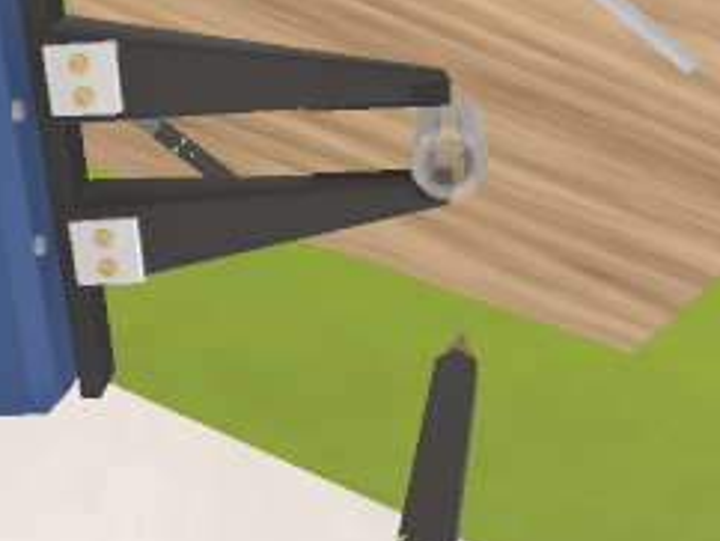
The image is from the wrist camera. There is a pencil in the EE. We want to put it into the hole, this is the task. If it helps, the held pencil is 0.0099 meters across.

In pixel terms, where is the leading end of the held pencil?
(463, 332)
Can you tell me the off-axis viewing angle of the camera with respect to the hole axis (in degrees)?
18
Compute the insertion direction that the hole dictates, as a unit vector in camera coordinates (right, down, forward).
[0.05, -0.32, 0.95]
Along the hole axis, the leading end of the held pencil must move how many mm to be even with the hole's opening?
29 mm
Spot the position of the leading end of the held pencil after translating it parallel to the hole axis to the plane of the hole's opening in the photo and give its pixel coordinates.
(461, 277)
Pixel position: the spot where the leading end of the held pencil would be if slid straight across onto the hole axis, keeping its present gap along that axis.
(449, 206)
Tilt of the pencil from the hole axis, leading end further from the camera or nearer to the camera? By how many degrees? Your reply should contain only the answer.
0°
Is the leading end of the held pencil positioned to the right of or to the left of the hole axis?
right
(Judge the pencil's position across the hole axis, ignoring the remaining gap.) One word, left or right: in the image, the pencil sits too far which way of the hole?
right
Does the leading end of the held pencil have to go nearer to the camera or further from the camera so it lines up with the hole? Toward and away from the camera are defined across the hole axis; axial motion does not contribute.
nearer
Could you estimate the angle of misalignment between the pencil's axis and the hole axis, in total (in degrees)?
5
